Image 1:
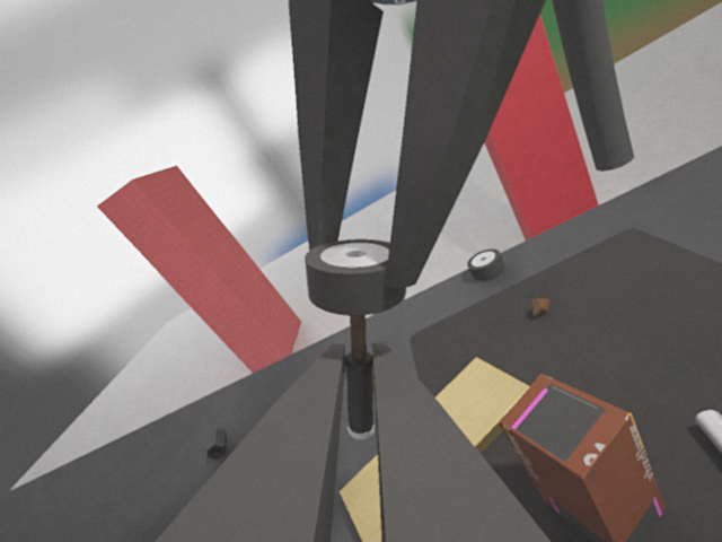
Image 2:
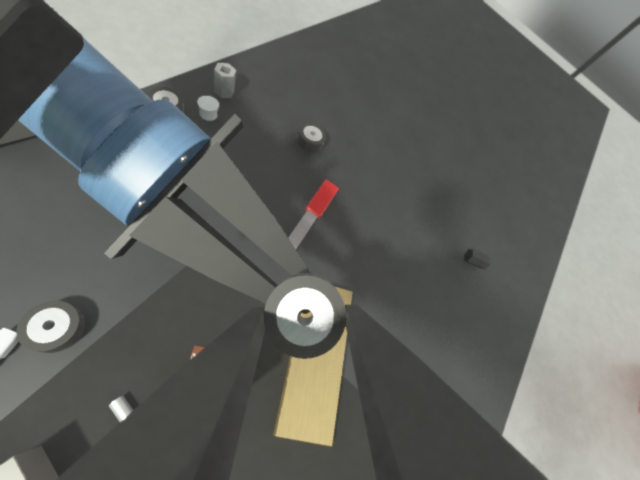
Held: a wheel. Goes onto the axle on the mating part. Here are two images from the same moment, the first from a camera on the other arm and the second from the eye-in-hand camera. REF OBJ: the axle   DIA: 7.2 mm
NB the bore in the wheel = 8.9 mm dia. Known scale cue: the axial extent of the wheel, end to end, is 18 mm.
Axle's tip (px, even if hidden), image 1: (357, 295)
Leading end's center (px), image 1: (357, 292)
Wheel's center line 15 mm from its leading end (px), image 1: (356, 260)
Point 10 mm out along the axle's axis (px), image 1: (356, 274)
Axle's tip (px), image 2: (305, 308)
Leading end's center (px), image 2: (305, 310)
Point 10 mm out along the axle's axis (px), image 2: (304, 312)
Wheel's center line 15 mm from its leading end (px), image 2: (305, 315)
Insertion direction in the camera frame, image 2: [-0.03, 0.01, 1.00]
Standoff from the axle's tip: 1.2 mm
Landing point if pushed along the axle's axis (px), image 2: (305, 309)
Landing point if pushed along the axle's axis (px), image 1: (357, 295)
